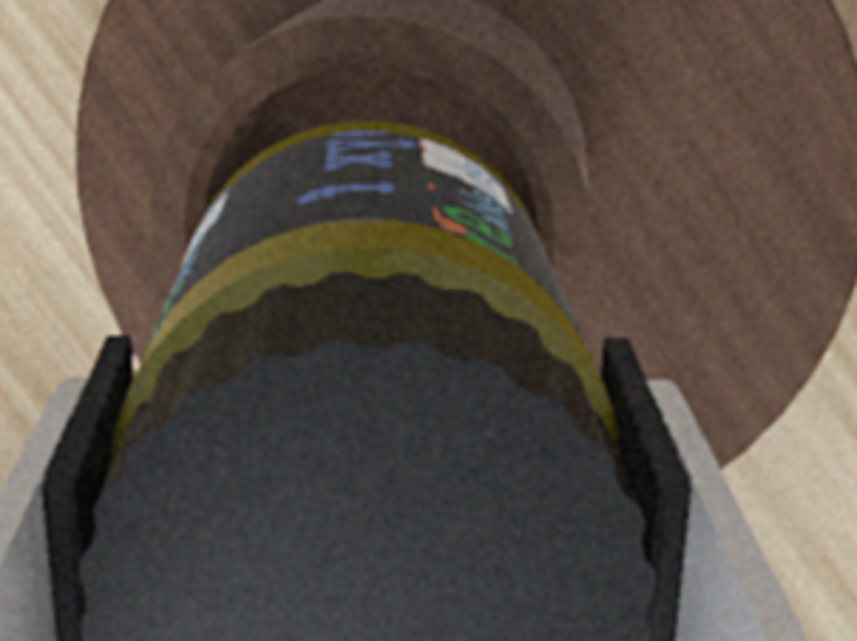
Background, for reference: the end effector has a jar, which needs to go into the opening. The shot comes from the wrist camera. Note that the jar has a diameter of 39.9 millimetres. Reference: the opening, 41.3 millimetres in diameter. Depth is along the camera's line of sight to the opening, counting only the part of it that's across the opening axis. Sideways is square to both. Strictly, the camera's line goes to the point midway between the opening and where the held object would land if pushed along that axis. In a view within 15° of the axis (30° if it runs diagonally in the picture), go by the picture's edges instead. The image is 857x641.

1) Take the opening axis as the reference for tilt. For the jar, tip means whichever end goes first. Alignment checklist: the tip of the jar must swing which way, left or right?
right

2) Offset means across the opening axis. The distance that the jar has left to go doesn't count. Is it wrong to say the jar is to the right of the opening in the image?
No

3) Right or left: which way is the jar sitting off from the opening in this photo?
right

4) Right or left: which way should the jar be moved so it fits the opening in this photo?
left

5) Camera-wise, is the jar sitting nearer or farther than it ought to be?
farther

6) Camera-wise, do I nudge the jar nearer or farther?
nearer

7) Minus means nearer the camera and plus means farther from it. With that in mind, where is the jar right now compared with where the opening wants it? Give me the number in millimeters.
+1.5 mm
